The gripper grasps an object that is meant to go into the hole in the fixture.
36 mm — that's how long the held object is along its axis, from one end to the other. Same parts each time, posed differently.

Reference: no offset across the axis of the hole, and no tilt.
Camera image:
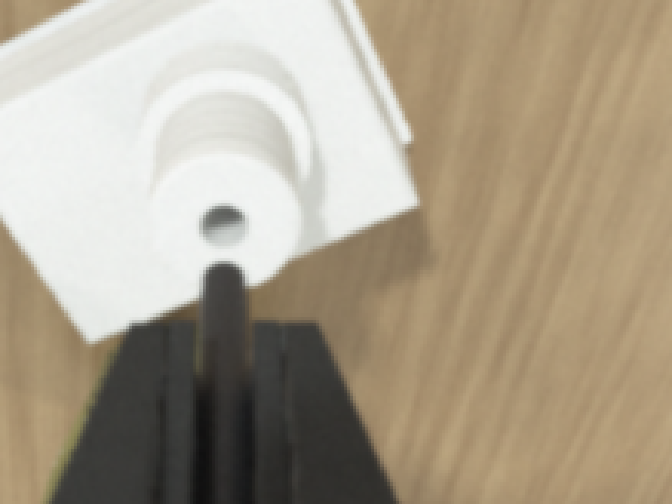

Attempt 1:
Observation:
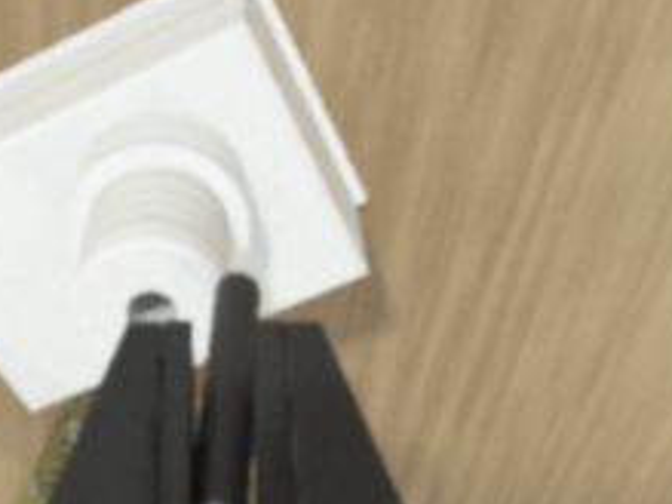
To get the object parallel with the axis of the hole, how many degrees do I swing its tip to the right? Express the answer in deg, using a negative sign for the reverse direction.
-3
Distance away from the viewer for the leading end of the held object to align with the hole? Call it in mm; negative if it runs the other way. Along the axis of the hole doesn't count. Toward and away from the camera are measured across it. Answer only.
3.2
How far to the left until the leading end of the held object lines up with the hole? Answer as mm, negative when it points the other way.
8.4

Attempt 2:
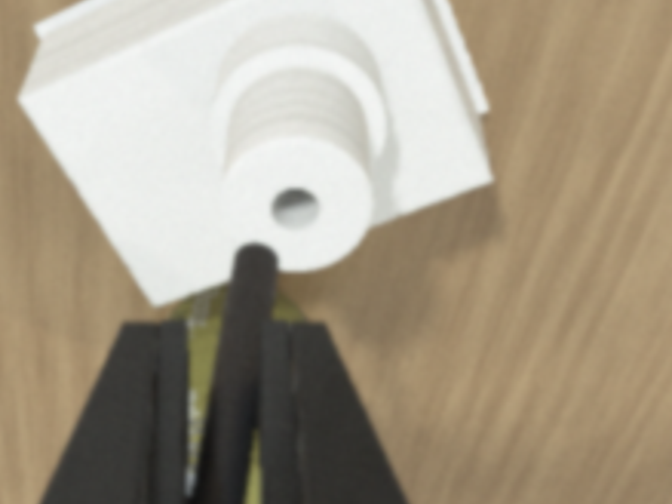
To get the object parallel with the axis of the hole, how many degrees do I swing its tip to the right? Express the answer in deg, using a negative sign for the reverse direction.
-3
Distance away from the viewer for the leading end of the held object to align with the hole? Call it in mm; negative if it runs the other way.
1.6
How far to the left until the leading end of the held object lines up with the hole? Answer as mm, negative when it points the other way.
-3.6

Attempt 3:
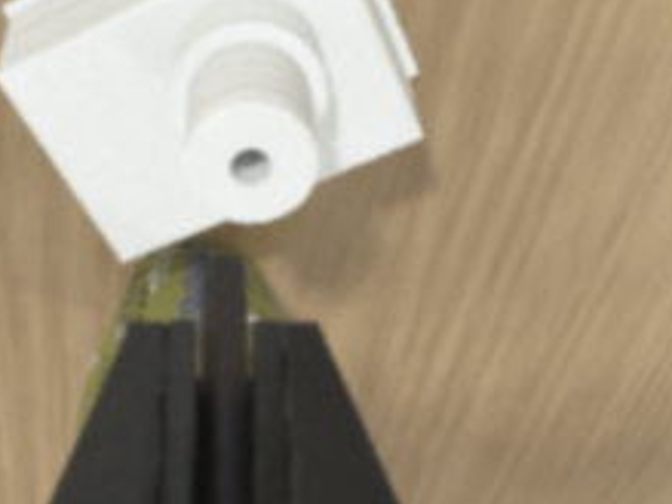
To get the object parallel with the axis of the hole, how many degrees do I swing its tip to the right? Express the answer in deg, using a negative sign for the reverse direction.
0
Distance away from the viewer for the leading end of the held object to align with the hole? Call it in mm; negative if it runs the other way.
6.5
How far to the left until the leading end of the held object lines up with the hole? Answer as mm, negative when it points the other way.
-3.1

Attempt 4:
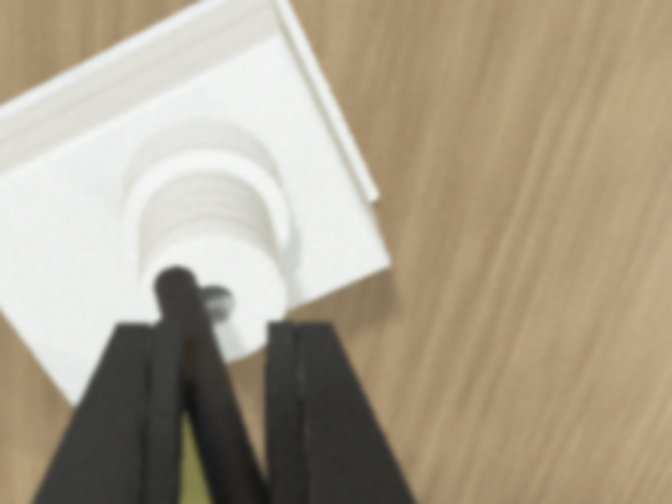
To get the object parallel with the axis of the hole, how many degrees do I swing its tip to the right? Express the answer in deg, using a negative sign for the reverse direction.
7
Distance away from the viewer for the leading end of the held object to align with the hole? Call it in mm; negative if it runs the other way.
8.7
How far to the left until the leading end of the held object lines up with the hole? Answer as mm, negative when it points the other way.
-3.7

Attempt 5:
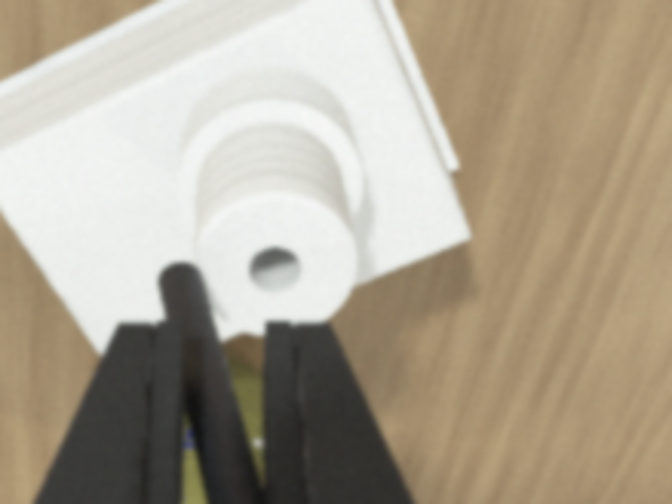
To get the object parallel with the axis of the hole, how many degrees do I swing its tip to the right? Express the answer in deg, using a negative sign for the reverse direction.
9
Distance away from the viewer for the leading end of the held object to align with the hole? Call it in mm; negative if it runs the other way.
-0.5
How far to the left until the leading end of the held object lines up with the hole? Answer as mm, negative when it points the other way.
-9.2

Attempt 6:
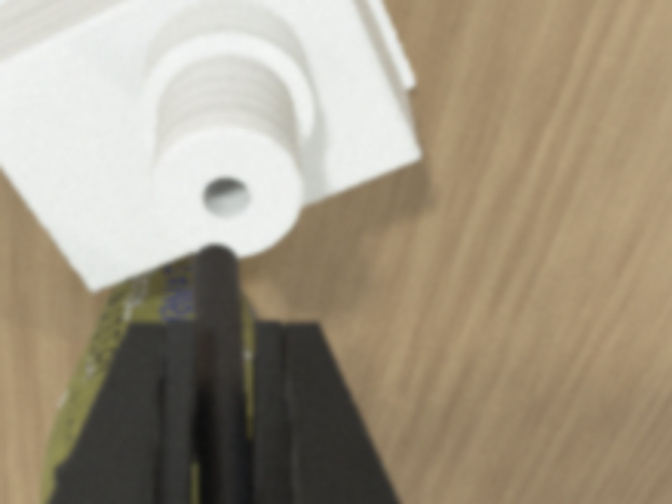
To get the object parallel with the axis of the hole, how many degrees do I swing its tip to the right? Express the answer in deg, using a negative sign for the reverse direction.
2
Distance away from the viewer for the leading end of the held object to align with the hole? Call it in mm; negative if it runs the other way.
1.6
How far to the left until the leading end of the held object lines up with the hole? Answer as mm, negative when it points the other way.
-1.1

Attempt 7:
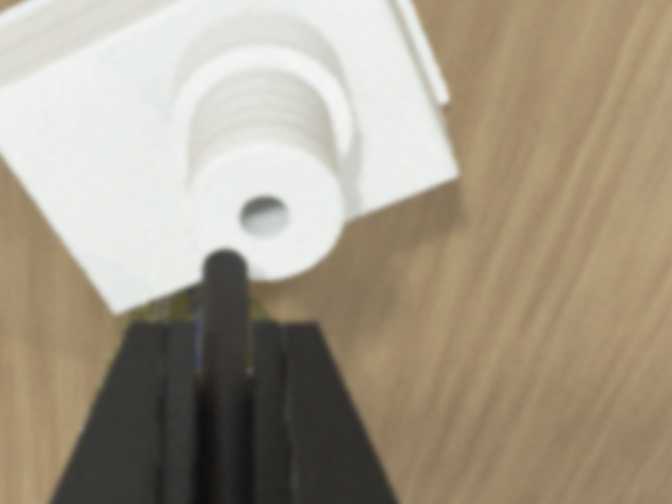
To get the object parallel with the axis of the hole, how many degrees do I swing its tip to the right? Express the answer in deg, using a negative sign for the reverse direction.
0
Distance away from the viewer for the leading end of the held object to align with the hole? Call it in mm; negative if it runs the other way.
-0.7
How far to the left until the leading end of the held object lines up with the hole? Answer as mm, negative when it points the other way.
-4.0
